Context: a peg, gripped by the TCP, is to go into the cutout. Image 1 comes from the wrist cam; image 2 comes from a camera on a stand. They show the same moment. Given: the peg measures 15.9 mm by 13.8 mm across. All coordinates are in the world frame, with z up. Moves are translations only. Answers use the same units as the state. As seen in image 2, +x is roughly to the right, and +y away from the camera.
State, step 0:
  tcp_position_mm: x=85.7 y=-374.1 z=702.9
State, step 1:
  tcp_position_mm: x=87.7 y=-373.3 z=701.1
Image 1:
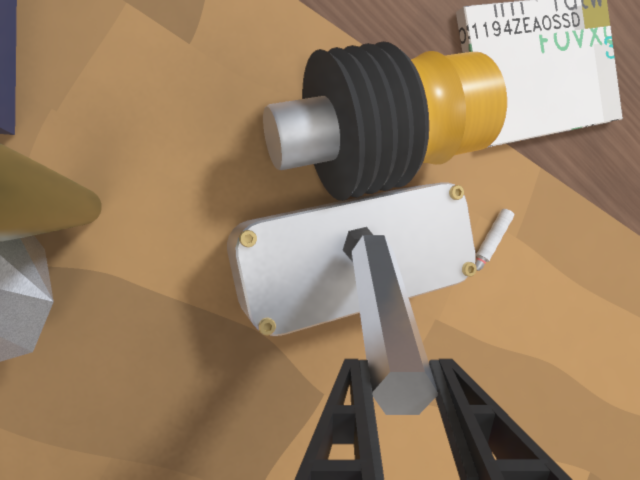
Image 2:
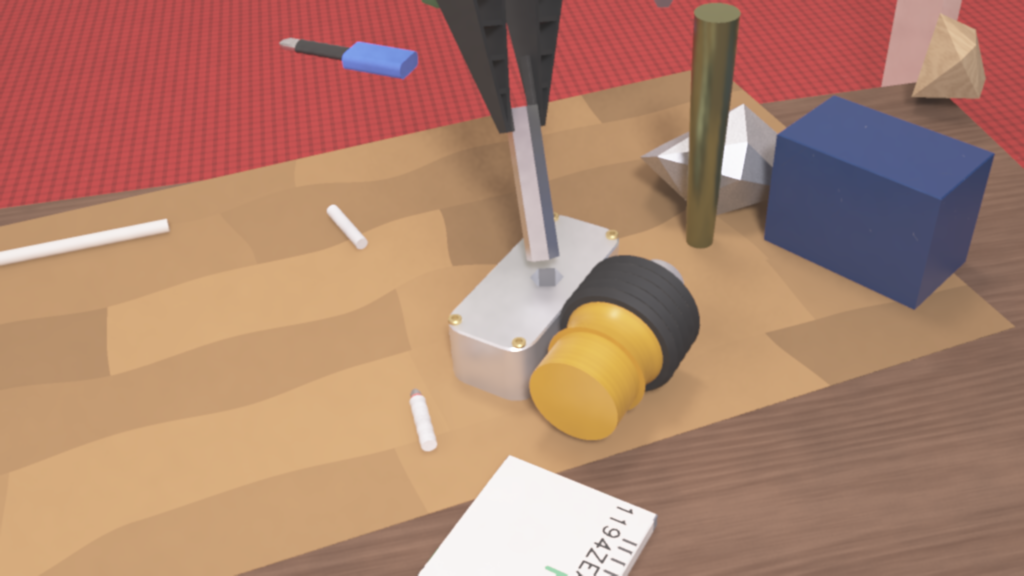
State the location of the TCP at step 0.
x=85.7 y=-374.1 z=702.9
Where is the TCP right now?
x=87.7 y=-373.3 z=701.1
